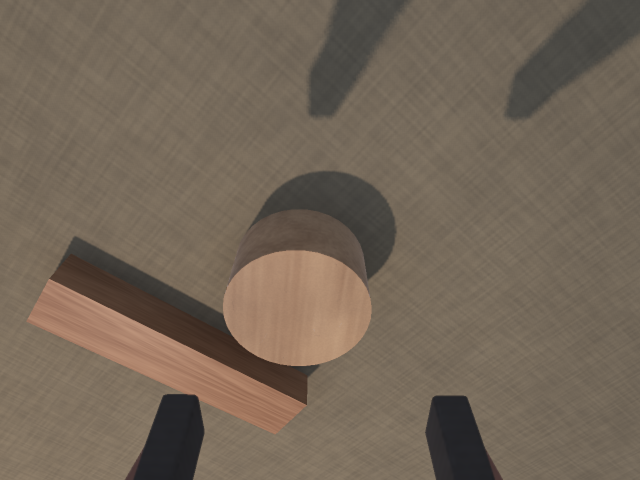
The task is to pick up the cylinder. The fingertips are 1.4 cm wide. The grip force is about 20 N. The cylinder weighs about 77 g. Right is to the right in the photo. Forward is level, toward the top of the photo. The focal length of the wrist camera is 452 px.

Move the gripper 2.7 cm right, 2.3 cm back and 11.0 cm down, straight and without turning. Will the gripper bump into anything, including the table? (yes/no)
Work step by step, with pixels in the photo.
Path of the gripper's tip: [315, 414] to [368, 263]
Height above the table: 11.0 cm to -0.1 cm
After 7.7 cm, a finger hits the cylinder at [280, 281].
Answer: yes
